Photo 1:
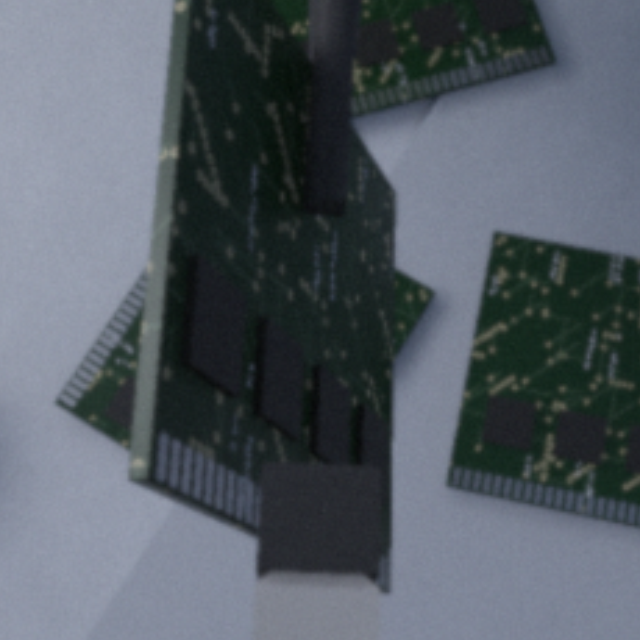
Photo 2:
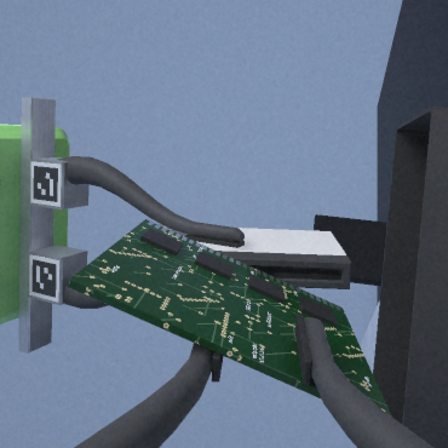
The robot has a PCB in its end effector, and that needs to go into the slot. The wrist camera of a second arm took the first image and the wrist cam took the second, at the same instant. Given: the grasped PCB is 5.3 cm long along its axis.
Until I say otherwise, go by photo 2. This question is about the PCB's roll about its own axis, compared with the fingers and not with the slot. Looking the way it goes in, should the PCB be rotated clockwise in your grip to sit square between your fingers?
No
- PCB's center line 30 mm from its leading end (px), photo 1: x=303, y=263
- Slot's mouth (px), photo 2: x=232, y=271
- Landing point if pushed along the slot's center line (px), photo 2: x=243, y=265
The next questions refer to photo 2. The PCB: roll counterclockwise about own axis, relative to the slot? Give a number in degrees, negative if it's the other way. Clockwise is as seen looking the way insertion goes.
-22.3
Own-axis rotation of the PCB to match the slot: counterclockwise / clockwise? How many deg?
Counterclockwise, 22.3°
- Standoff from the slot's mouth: 0 mm
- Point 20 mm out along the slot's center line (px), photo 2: x=227, y=296
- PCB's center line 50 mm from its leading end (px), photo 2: x=233, y=346
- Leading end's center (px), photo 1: x=290, y=551
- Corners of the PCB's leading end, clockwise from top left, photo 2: x=149, y=220, x=339, y=305, x=336, y=311, x=146, y=225
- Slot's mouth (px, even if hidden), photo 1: x=309, y=548
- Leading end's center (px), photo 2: x=243, y=266
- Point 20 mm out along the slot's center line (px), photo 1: x=317, y=345
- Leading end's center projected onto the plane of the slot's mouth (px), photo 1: x=290, y=553
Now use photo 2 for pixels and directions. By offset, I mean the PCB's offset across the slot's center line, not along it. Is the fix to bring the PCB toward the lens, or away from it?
Away from the lens, 2 mm.
